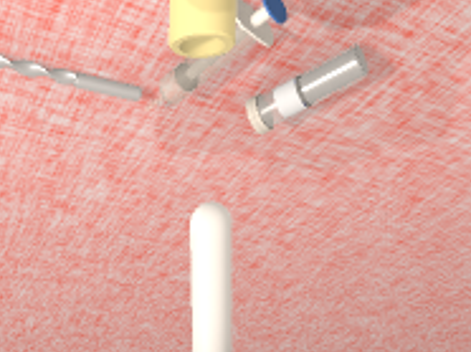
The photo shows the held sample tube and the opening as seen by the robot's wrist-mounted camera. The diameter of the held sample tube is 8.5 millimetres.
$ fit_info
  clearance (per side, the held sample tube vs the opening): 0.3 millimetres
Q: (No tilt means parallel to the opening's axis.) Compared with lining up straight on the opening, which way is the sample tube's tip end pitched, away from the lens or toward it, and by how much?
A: Toward the lens, 20°

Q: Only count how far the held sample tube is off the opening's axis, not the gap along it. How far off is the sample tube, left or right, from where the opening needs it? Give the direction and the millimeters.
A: 2 mm right
